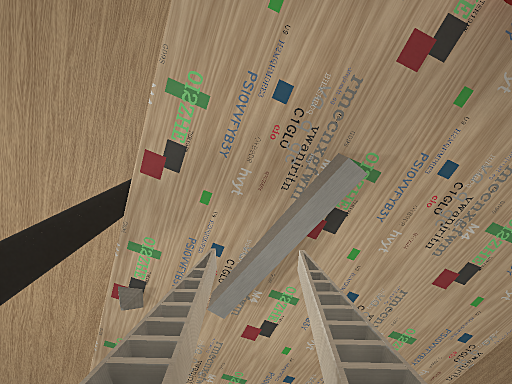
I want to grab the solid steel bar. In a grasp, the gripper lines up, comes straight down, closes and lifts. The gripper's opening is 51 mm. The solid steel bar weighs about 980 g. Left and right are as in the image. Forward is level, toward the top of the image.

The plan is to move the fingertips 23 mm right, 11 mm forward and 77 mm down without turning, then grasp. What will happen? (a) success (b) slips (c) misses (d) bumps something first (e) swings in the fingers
d

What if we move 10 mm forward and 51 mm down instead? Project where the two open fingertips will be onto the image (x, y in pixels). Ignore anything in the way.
[227, 209] and [288, 210]

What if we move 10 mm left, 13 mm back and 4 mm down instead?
[203, 271] and [280, 272]

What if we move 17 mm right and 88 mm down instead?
[249, 203] and [299, 204]
